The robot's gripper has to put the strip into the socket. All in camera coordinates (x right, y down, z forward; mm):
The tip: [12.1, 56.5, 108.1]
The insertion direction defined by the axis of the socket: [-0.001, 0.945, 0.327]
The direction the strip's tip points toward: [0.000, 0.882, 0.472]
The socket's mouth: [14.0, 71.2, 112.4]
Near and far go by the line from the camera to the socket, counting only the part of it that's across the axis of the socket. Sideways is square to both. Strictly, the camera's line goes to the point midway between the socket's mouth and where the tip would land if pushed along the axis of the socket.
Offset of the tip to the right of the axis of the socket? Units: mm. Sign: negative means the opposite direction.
-2
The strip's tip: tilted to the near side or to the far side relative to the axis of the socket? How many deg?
Far side, 9°
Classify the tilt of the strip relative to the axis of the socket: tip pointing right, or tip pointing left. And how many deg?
Left, 1°
